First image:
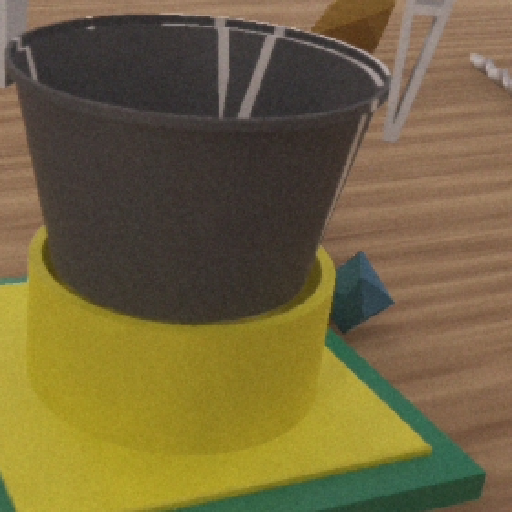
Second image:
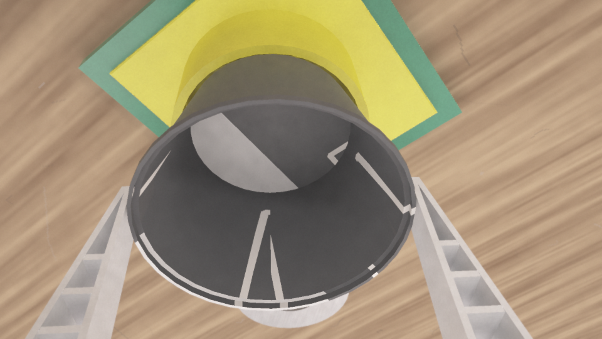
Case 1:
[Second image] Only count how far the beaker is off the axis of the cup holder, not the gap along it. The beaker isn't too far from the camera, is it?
No, it isn't.
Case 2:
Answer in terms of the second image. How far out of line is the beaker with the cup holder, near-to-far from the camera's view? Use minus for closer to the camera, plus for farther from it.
-3.4 mm
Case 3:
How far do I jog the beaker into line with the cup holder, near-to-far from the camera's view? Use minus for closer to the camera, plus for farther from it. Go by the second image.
+3.4 mm
